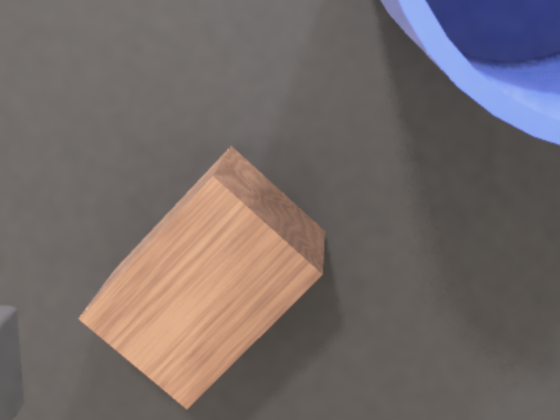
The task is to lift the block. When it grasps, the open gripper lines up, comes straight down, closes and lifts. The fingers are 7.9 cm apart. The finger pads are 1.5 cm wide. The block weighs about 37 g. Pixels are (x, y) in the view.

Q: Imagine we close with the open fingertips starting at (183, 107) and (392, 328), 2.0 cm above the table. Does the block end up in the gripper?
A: Yes
